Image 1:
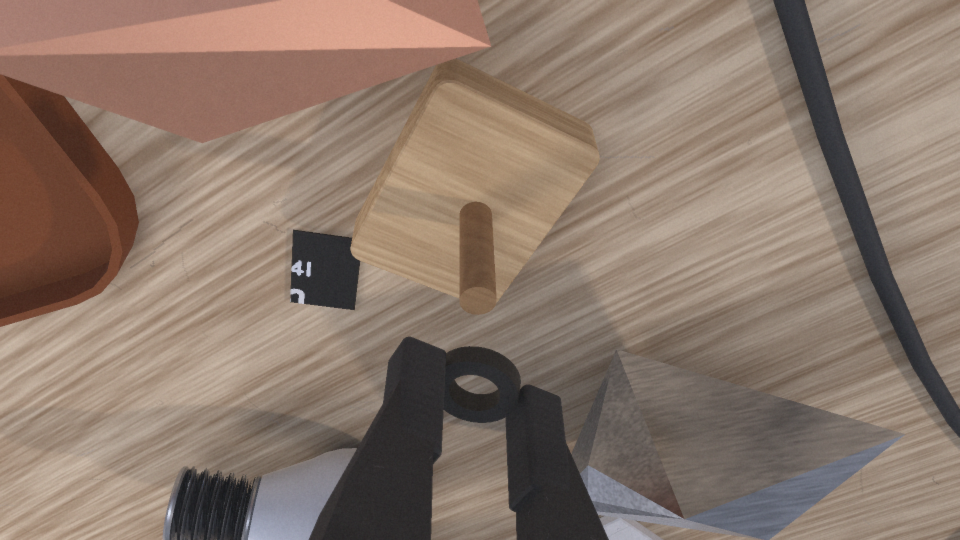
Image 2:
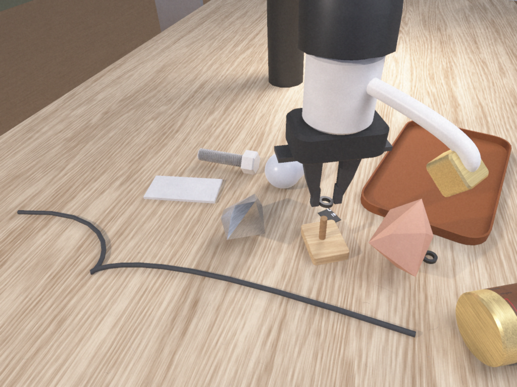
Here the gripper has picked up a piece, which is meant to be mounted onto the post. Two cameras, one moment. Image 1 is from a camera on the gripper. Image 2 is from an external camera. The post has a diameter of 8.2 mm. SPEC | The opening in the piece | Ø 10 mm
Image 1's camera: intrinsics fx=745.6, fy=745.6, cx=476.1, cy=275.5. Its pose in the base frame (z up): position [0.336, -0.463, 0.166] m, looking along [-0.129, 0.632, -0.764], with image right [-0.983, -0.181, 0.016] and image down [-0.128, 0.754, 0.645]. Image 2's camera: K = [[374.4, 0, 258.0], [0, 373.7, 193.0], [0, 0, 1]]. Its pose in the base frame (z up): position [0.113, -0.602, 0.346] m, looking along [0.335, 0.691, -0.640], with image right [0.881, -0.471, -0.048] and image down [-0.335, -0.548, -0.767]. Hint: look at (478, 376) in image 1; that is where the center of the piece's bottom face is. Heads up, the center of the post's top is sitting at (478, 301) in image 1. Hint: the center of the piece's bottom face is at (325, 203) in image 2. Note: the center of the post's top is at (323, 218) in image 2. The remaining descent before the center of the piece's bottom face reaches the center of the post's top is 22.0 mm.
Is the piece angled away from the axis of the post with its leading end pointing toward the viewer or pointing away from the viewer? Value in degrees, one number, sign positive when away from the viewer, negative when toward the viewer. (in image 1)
2
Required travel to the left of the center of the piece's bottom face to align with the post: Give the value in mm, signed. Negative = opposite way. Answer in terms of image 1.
-0.4
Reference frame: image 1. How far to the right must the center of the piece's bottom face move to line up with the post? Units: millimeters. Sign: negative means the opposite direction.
0.4
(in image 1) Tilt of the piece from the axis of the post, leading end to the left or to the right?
right
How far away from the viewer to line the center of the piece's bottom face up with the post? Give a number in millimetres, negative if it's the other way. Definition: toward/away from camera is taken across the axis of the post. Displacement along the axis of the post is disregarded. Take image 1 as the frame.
-0.1
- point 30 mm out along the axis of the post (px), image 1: (480, 407)
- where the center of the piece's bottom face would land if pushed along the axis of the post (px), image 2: (324, 218)
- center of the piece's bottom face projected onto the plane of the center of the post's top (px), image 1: (476, 301)
